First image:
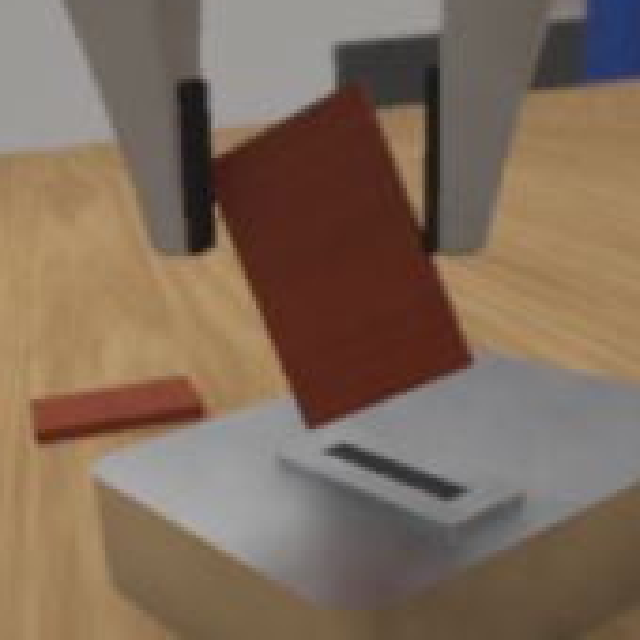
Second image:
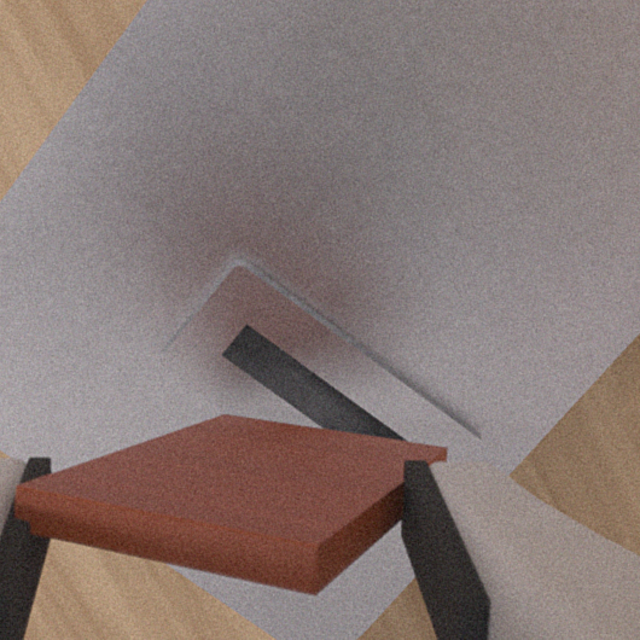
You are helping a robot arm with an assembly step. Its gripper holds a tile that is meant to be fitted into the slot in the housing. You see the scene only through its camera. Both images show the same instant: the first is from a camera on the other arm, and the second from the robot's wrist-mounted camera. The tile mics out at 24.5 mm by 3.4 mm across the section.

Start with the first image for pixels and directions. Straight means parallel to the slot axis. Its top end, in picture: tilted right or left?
left
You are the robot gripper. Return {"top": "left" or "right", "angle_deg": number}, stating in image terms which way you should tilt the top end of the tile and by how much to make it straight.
{"top": "right", "angle_deg": 20}
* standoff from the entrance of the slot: 10.6 mm
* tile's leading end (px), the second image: x=330, y=446
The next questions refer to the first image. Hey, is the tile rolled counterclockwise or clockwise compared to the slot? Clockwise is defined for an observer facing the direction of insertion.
counterclockwise
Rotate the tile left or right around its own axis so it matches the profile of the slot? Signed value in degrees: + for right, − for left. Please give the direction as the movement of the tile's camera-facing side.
-37
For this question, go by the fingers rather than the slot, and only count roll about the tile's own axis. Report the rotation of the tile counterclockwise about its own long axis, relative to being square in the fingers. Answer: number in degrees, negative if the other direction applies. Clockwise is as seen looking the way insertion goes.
-4
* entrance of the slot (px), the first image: x=391, y=469
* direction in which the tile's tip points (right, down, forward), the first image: [0.37, 0.93, 0.02]
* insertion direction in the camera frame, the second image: [0.03, -0.25, 0.97]
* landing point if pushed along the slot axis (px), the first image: x=391, y=469
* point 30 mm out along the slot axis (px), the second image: x=347, y=546
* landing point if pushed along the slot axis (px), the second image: x=323, y=404
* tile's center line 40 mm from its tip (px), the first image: x=281, y=128
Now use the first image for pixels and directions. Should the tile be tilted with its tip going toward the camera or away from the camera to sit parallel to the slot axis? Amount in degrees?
away, 20 degrees
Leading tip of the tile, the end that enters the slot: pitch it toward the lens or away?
Away
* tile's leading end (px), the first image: x=389, y=399
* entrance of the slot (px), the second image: x=323, y=404
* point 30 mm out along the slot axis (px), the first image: x=385, y=258
